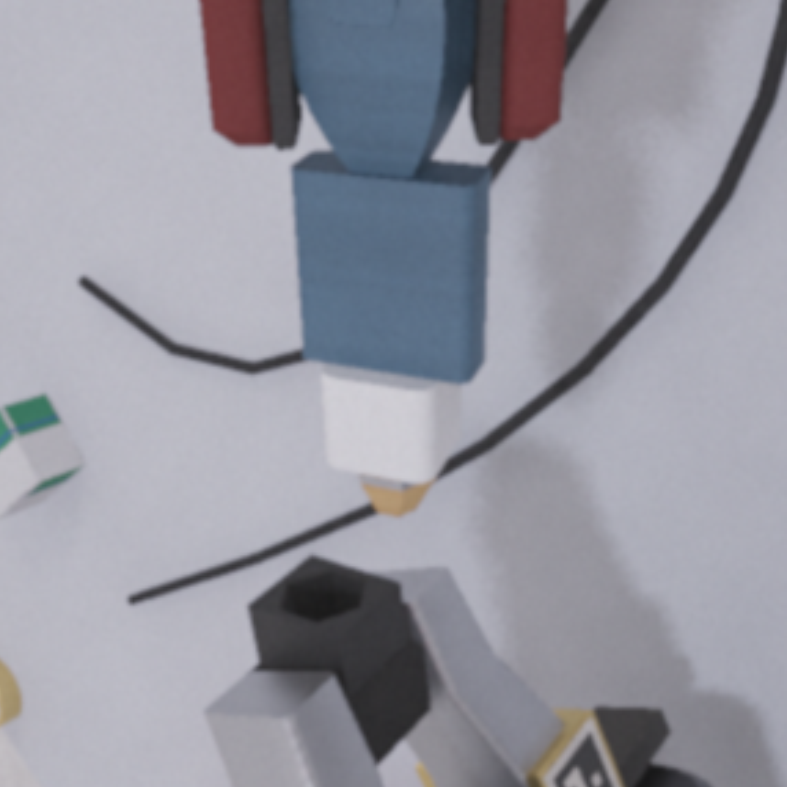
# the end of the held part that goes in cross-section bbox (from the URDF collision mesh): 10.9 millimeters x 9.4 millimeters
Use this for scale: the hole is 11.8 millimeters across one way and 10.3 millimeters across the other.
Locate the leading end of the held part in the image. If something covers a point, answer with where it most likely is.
[395, 505]
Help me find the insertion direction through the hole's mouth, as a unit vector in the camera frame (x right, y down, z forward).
[0.12, 0.87, 0.49]
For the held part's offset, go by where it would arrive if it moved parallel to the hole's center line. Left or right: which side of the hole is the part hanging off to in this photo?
right
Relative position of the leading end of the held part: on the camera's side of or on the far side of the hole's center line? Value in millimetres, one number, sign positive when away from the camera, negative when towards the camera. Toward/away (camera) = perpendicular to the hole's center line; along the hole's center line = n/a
1.7
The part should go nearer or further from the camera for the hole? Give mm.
Nearer, 1.7 mm.
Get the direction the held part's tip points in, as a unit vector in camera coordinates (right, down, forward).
[0.03, 0.84, 0.54]
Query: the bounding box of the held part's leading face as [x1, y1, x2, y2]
[376, 494, 415, 517]
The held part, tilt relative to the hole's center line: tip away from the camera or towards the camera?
away
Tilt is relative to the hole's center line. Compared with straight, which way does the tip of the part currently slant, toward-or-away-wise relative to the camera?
Away from the camera
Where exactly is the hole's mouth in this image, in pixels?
[323, 593]
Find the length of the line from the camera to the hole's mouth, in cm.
15.2 cm
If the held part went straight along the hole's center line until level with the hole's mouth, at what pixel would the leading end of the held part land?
[404, 574]
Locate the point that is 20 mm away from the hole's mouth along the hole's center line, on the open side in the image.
[302, 463]
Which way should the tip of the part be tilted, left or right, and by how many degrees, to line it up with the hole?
Right, 5 degrees
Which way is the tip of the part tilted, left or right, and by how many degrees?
Left, 5 degrees
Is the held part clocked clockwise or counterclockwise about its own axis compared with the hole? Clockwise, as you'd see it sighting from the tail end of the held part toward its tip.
counterclockwise
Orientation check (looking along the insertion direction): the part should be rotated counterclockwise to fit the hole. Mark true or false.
False
